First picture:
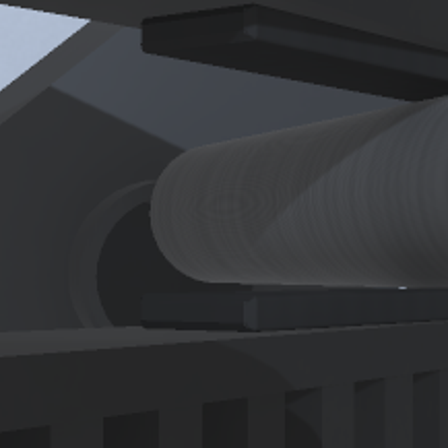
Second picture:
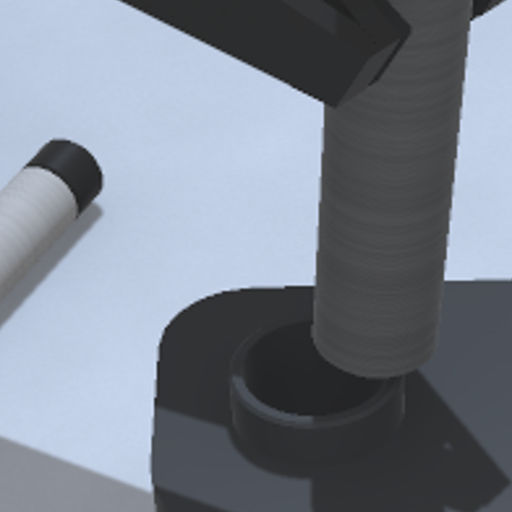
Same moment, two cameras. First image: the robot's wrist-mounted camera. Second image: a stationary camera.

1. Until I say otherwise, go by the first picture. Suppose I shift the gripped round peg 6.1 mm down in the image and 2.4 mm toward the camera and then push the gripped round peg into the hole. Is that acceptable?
Not yet. Tilt the gripped round peg's rear end 3.2° down in the image and 4.2° toward the camera, pivoting on its tip. Then make that move, and guide it straight in.
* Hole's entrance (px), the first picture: (177, 275)
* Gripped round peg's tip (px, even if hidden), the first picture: (211, 214)
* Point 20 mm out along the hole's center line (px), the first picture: (246, 288)
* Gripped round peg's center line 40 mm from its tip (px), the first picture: (427, 195)
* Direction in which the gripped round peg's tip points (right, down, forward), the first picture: [-0.51, 0.00, 0.86]
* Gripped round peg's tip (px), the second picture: (374, 345)
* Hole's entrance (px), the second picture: (315, 367)
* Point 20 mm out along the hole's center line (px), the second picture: (305, 210)
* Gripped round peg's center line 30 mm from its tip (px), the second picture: (393, 105)
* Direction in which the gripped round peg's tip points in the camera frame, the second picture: [-0.08, 0.70, 0.71]
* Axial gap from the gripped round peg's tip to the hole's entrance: 0.6 mm
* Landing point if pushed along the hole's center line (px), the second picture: (374, 349)
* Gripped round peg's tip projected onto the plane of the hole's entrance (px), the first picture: (209, 214)
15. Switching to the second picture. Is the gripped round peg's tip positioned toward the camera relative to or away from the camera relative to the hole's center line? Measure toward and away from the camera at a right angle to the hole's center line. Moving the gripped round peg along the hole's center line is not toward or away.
Away
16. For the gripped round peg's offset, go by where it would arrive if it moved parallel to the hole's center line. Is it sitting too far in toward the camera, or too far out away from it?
Too far out away from it
